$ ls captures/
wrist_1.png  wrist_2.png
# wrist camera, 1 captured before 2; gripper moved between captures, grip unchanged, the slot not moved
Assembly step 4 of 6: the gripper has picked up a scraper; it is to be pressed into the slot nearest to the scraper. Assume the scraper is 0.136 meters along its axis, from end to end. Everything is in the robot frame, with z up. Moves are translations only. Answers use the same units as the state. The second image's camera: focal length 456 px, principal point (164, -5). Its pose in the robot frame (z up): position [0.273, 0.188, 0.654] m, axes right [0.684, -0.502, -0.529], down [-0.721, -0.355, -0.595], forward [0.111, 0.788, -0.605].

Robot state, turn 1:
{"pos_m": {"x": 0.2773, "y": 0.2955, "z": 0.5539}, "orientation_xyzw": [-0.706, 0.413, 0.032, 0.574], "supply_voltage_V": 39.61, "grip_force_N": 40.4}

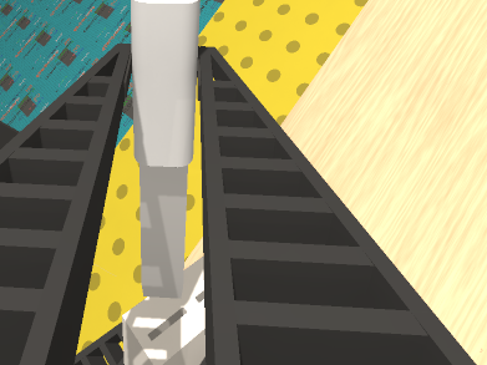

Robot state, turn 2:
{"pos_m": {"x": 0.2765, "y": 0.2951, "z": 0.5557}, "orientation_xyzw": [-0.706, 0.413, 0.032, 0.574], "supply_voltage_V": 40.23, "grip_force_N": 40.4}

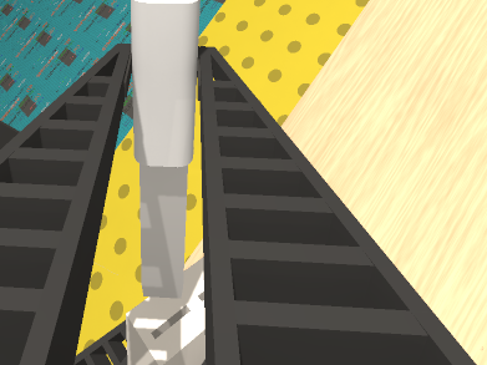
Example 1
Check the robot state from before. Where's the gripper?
{"x": 0.2765, "y": 0.2951, "z": 0.5557}
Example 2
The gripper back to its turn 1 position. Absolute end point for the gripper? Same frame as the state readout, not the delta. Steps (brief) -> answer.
Now at {"x": 0.2765, "y": 0.2951, "z": 0.5557}
Move by {"x": 0.0008, "y": 0.0004, "z": -0.0018}
x: 0.2765 + 0.0008 = 0.2773
y: 0.2951 + 0.0004 = 0.2955
z: 0.5557 - 0.0018 = 0.5539
Answer: {"x": 0.2773, "y": 0.2955, "z": 0.5539}
